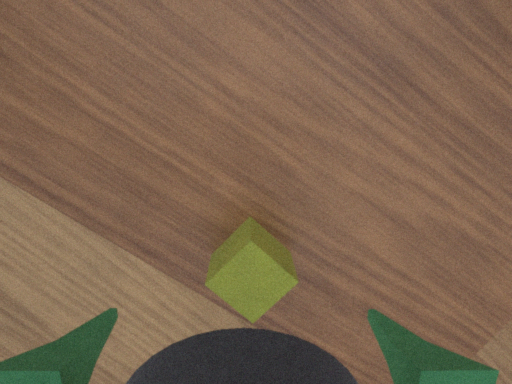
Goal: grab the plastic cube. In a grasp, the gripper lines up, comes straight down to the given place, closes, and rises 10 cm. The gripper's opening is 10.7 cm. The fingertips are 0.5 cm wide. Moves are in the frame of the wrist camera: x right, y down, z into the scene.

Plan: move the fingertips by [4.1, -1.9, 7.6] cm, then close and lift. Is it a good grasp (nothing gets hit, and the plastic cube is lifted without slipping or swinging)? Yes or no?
No

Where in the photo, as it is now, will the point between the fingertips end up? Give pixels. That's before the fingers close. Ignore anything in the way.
[311, 243]

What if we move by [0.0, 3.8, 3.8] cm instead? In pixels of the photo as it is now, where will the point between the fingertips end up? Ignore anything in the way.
[246, 359]

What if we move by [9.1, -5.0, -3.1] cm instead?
[509, 198]
